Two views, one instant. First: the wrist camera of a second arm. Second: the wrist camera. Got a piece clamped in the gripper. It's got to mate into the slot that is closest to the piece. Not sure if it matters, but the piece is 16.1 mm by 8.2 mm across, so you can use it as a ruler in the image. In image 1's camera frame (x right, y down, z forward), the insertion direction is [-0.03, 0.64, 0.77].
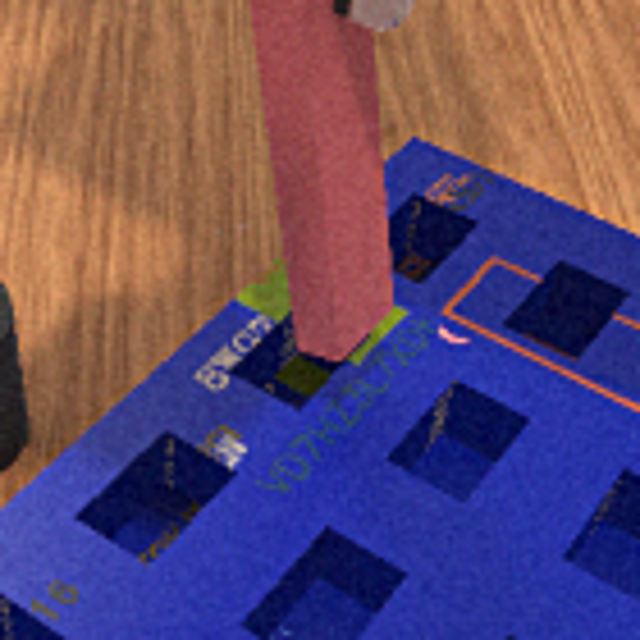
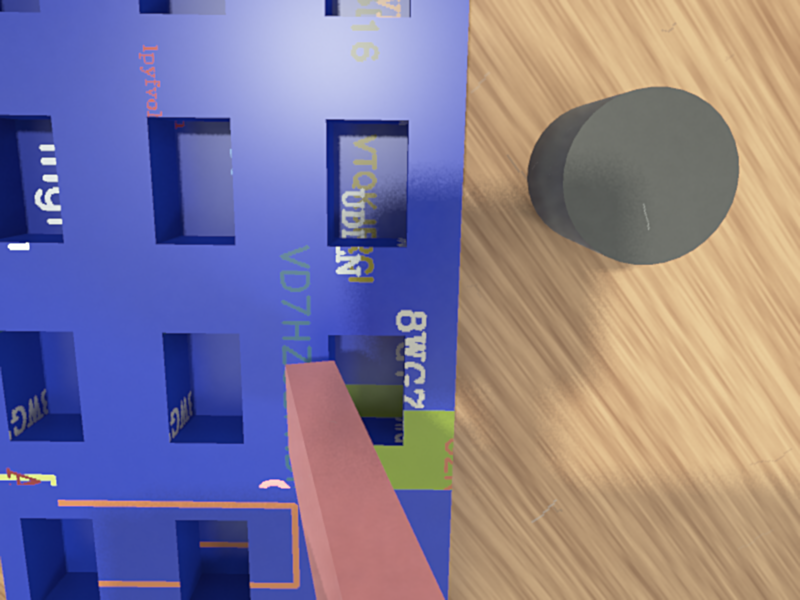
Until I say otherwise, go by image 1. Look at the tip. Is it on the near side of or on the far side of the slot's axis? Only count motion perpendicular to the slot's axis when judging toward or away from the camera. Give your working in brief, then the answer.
Image 1: tip at (346, 332), slot at (300, 353)
Image 2: tip at (310, 405), slot at (366, 391)
Let g be the gap along the axis, d the offset away from image 1's camera, and s the offset to the right in image 1
s ≈ 7.1 mm
In image 1 it looks 4.0 mm out along the axis: 0.71 g + 0.71 d - 0.02 s = 4.0
In image 2 it looks -9.4 mm across the axis (right is positive): 0.58 d - 0.82 s = -9.4
Solving: g = 12.0 mm, d = -6.2 mm
Answer: Near side

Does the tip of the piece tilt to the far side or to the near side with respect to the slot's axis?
Near side

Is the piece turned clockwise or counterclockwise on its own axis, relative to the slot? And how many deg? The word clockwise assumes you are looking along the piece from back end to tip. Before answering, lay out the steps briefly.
Across its tip, its midline runs from (328, 327) to (364, 337)
Matched to the slot, that would run from (329, 327) to (364, 337)
So it's rolled about 1° counterclockwise
Answer: Counterclockwise, 1°

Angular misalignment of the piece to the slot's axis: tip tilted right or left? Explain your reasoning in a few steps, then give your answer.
Tip at (346, 332)
50 mm back along its center line: (314, 27)
If it were straight, that would be at (387, 55)
The difference has a component of 76.9 px left
At about 7.58 px/mm, that's 76.9 / 7.58 = 10.1 mm
Its back end leans asin(10.1 / 50) = 12° that way, so its tip points right
Answer: Right
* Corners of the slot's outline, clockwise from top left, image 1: (227, 371), (302, 299), (371, 335), (298, 410)
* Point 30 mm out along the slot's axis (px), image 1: (315, 214)
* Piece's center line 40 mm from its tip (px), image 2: (353, 545)
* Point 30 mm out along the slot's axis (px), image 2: (357, 465)
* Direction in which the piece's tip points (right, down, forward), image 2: [-0.25, -0.24, 0.94]
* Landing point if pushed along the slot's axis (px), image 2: (318, 381)
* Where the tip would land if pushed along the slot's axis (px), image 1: (338, 383)

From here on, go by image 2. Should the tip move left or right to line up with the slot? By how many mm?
Right, 9.4 mm

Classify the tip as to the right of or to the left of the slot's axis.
Left
